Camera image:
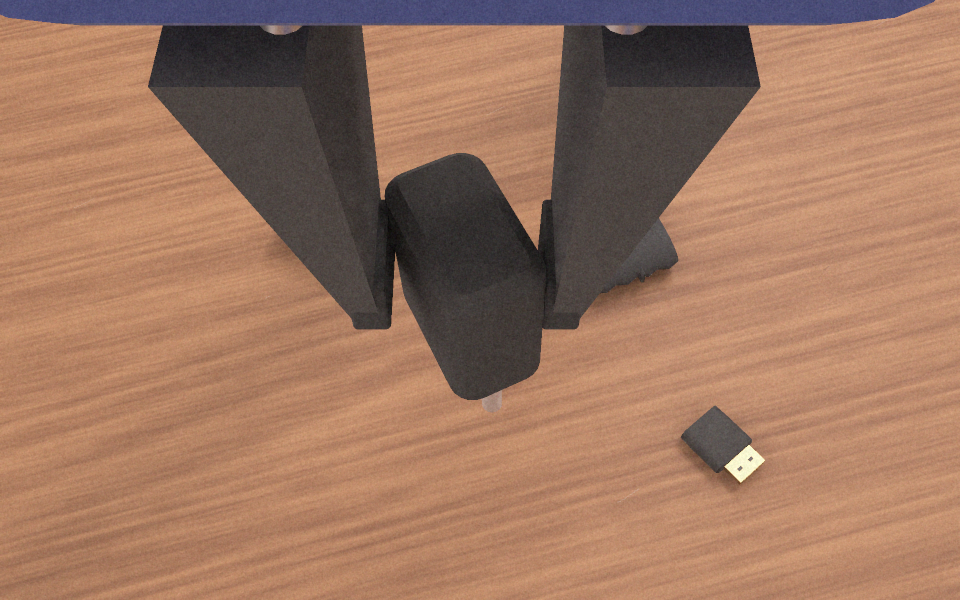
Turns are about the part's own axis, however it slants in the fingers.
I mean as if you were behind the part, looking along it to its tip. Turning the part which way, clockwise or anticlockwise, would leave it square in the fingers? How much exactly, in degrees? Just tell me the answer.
clockwise, 25°
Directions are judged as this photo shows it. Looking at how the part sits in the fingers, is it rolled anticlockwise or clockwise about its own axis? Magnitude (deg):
anticlockwise, 25°
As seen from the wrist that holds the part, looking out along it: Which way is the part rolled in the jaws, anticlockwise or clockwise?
anticlockwise
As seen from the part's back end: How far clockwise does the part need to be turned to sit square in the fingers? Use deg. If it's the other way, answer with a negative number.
25
